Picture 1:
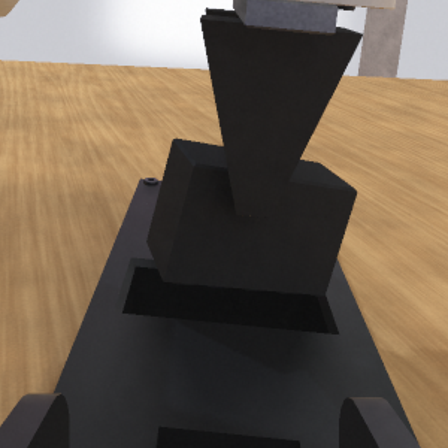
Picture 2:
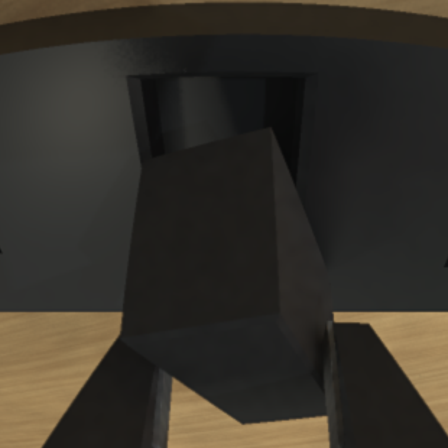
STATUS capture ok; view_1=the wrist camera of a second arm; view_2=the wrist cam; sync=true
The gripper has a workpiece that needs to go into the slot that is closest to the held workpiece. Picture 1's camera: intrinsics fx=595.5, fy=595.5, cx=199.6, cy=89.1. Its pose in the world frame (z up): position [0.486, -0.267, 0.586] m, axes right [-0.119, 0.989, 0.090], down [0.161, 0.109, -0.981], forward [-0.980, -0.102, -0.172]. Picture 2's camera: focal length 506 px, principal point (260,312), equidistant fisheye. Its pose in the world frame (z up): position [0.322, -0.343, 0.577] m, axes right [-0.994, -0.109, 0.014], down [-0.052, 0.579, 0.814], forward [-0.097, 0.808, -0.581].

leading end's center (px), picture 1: (233,270)
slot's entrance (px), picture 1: (225,292)
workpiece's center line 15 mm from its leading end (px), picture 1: (246,225)
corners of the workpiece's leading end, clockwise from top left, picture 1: (148,245), (290,260), (320,296), (164,283)
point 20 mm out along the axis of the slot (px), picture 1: (232,229)
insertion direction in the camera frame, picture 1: [-0.09, 0.98, 0.17]
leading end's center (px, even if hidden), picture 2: (251,224)
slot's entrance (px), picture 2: (226,202)
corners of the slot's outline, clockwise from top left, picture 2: (138,84), (306,82), (287,287), (172,287)
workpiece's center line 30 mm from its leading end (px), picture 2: (253,360)
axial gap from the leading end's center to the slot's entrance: 0.45 cm
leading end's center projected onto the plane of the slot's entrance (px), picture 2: (251,209)
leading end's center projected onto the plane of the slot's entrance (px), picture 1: (232,284)

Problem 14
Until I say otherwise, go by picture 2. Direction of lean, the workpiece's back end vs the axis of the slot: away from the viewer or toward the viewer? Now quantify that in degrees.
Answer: away, 9 degrees

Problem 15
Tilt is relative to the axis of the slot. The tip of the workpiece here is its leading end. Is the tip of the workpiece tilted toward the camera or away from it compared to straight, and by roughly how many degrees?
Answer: Toward the camera, 9°

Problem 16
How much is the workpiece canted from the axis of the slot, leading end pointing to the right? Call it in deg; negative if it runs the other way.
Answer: -1

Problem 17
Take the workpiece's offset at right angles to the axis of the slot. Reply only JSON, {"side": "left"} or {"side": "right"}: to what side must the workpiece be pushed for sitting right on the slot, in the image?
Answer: {"side": "left"}

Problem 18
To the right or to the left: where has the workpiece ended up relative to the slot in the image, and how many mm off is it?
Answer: To the right, 5.4 mm

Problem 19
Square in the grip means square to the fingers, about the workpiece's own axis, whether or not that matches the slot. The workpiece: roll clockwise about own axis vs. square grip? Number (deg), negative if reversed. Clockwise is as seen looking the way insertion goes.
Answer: -18

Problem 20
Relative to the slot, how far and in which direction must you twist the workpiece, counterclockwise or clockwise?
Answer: Twist it 19° clockwise.

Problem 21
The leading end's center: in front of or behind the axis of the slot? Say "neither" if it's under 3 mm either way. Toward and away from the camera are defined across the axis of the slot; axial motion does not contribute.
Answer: neither
